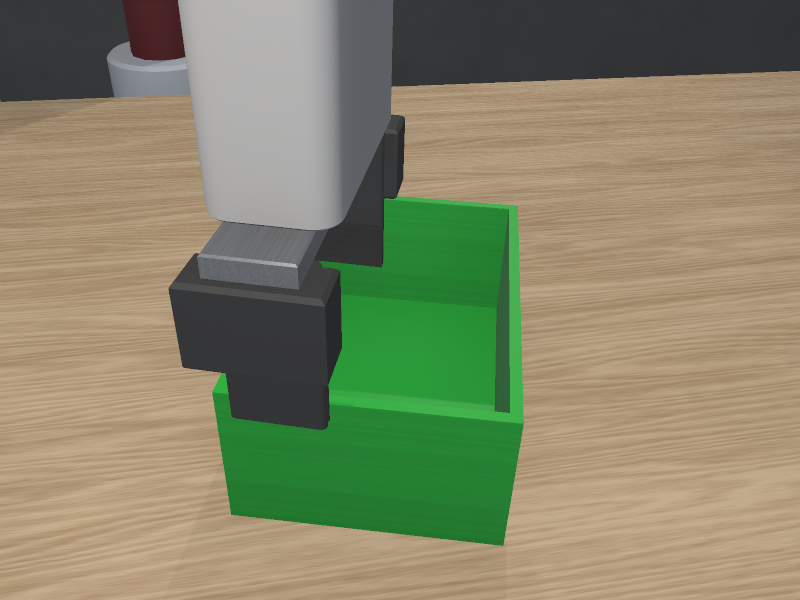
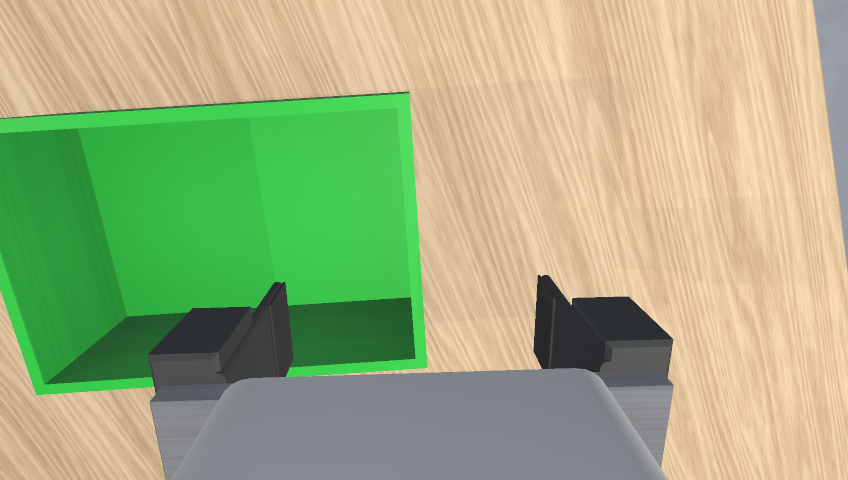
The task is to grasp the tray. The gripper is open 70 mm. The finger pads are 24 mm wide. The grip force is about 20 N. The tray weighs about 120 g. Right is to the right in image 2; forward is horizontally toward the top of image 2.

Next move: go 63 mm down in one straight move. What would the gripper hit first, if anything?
Nothing
